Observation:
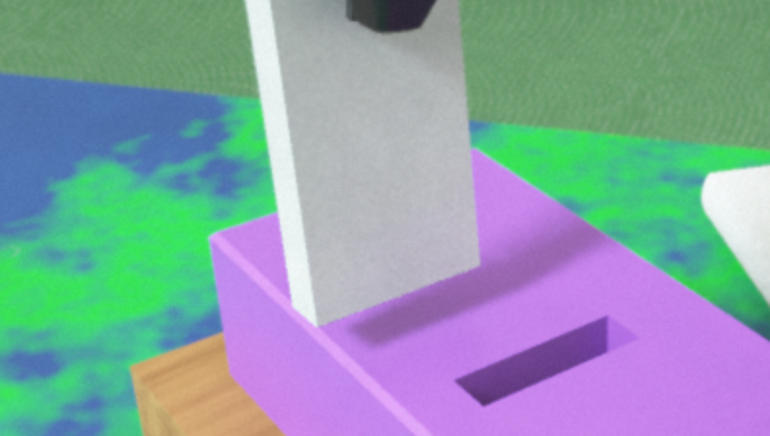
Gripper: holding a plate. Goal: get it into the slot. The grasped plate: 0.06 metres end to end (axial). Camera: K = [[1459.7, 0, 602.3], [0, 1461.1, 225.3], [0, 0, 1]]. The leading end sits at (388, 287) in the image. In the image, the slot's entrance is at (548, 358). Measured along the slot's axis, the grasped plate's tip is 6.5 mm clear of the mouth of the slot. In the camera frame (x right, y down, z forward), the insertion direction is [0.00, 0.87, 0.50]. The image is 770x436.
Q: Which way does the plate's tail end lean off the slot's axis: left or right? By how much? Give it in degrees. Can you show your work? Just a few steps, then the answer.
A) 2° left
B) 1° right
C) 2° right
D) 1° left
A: Leading end at (388, 287)
30 mm back along its center line: (362, 63)
If it were straight, that would be at (369, 67)
The difference has a component of 7.3 px left
At about 8.68 px/mm, that's 7.3 / 8.68 = 0.8 mm
Its tail end leans asin(0.8 / 30) = 2° that way, so its leading end points right
Answer: A

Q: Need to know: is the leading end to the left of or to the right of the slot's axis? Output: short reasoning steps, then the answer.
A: Leading end at (388, 287), slot at (548, 358)
Gap along the axis ≈ 6.5 mm
Pushed straight in, it lands at (392, 329)
Its miss has a component of 154.2 px left
Scale that way ≈ 7.94 px/mm
Offset = 154.2 / 7.94 = 19.4 mm
Answer: left

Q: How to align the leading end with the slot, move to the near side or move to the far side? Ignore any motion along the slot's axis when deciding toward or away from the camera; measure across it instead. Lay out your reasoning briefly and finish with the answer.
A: Leading end at (388, 287), slot at (548, 358)
Gap along the axis ≈ 6.5 mm
Pushed straight in, it lands at (392, 329)
Its miss has a component of 39.0 px to the far side
Scale that way ≈ 4.47 px/mm
Offset = 39.0 / 4.47 = 8.7 mm
Answer: near side

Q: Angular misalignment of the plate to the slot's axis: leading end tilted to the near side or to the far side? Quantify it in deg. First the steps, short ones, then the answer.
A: If it were straight, the plate would be seen about 58° from end-on
It's seen about 61° from end-on
Its tail end leans 61 - 58 = 3° to the far side, so its leading end points to the near side
Answer: near side, 3°

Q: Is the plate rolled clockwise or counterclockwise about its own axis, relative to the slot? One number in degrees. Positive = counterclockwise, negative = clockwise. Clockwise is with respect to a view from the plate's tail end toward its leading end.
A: 0

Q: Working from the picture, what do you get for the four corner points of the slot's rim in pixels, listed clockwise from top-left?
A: (453, 380), (608, 315), (640, 338), (483, 407)

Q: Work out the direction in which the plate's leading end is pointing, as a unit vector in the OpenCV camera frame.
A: [0.03, 0.89, 0.46]

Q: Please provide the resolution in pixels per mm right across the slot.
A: 8.0
